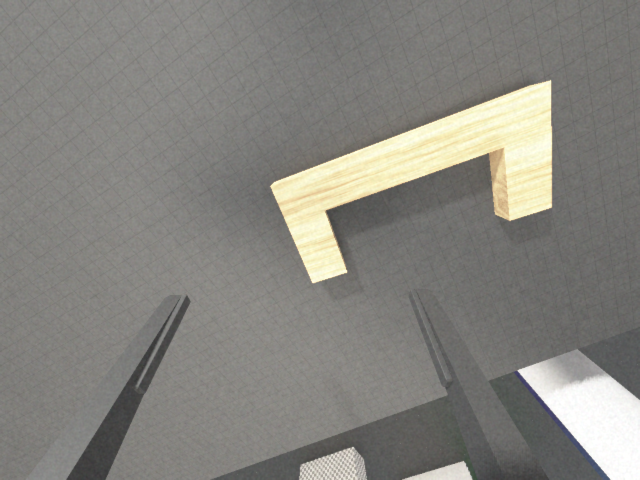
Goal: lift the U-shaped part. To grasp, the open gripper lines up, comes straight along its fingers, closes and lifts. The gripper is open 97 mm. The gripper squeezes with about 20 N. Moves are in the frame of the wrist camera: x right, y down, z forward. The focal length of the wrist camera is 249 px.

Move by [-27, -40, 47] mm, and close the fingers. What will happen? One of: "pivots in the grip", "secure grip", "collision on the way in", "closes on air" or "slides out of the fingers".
secure grip

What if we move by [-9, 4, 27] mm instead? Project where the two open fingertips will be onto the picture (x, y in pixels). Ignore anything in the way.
[199, 293] and [374, 289]

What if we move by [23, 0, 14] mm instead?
[249, 291] and [444, 286]
